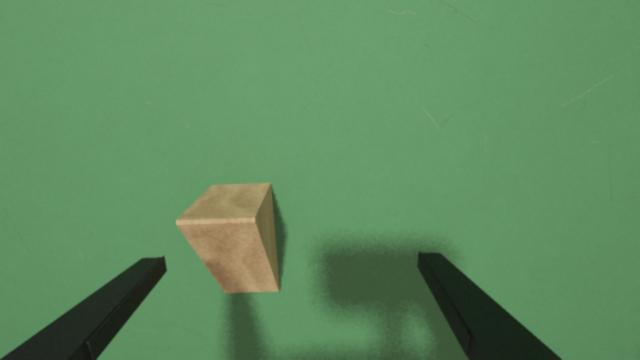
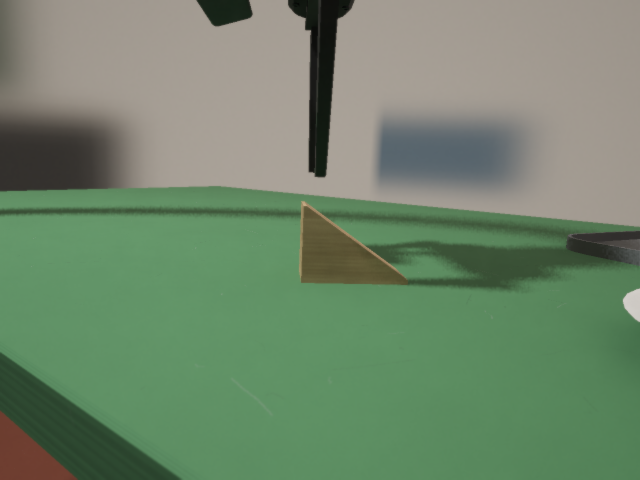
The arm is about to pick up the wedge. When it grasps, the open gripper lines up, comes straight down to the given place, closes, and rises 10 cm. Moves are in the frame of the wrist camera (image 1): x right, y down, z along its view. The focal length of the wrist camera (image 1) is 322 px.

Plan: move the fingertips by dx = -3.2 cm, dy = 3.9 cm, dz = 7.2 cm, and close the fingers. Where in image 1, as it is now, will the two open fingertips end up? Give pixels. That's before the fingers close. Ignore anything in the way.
(169, 298) and (325, 295)

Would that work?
No
